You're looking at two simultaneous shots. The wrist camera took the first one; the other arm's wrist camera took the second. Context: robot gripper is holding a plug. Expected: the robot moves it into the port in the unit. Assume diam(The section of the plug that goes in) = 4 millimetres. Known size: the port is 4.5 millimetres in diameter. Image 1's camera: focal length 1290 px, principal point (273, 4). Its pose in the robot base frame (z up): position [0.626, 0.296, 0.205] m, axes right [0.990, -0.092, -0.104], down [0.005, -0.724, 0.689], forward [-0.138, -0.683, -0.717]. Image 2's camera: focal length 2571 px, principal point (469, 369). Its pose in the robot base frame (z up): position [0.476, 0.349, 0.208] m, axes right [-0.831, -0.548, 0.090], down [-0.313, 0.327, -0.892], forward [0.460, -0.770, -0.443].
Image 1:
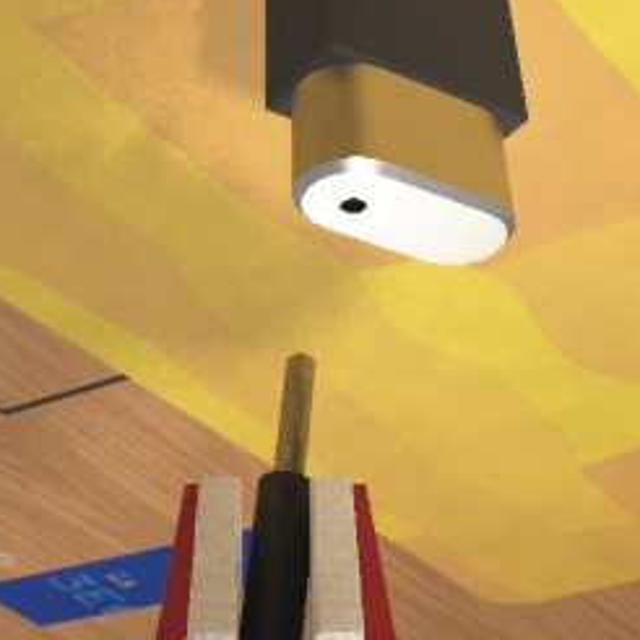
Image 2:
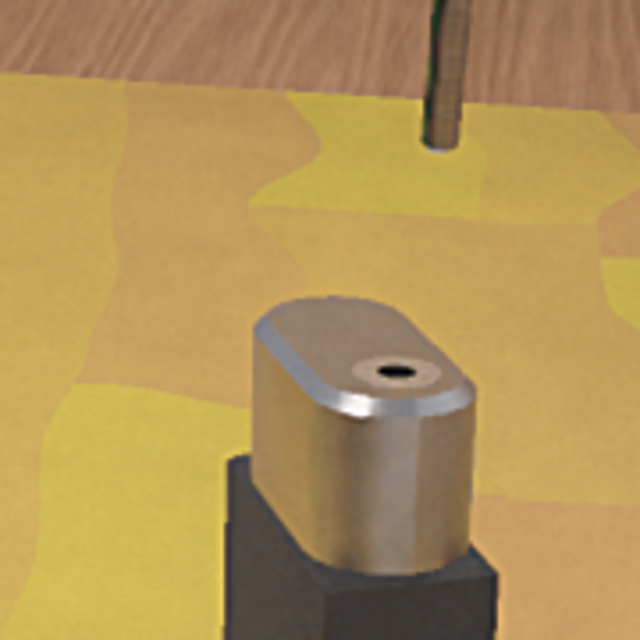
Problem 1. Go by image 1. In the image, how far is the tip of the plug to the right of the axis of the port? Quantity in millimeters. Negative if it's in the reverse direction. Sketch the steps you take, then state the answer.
Leading end at (301, 358), port at (353, 205)
Gap along the axis ≈ 27.8 mm
Pushed straight in, it lands at (298, 187)
Its miss has a component of 53.8 px left
Scale that way ≈ 6.63 px/mm
Offset = 53.8 / 6.63 = 8.1 mm
So: -8.1
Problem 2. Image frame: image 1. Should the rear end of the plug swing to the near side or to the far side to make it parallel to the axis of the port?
far side
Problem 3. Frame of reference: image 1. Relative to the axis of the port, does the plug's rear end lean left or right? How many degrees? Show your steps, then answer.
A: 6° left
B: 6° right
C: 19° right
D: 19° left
Leading end at (301, 358)
30 mm back along its center line: (276, 581)
If it were straight, that would be at (305, 590)
The difference has a component of 27.5 px left
At about 8.42 px/mm, that's 27.5 / 8.42 = 3.3 mm
Its rear end leans asin(3.3 / 30) = 6° that way, so its leading end points right
So: A
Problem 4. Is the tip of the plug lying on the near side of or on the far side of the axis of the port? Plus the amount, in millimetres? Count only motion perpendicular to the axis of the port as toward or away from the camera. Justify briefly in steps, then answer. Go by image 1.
Image 1: leading end at (301, 358), port at (353, 205)
Image 2: leading end at (439, 147), port at (396, 372)
Let g be the gap along the axis, d the offset away from image 1's camera, and s the offset to the right in image 1
s ≈ -8.1 mm
In image 1 it looks 20.1 mm out along the axis: 0.83 g + 0.55 d + 0.01 s = 20.1
In image 2 it looks 3.4 mm across the axis (right is positive): 0.59 d - 0.81 s = 3.4
Solving: g = 27.9 mm, d = -5.4 mm
So: near side, 5.4 mm
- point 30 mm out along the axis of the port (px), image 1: (362, 390)
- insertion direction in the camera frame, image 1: [0.00, -0.74, 0.68]
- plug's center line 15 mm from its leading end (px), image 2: (451, 8)
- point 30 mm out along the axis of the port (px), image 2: (407, 103)
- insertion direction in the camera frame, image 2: [-0.05, 0.94, 0.34]
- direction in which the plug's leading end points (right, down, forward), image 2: [-0.09, 0.89, 0.46]
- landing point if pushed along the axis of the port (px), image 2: (427, 402)
